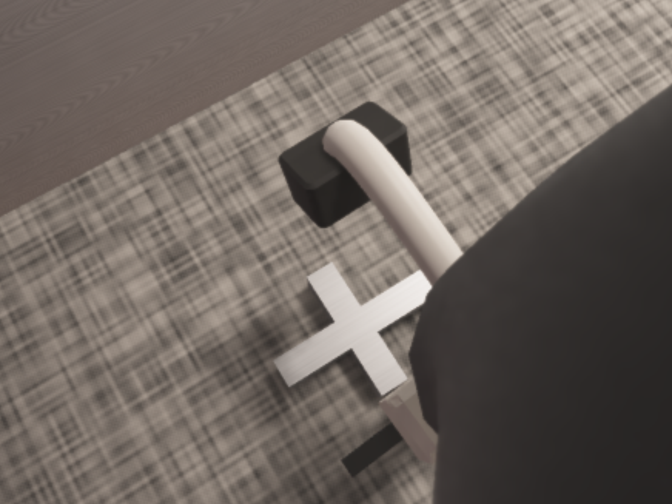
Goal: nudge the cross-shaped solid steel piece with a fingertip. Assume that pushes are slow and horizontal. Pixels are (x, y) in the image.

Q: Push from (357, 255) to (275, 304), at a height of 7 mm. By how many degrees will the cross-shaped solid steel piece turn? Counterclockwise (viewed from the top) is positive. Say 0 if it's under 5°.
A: 49
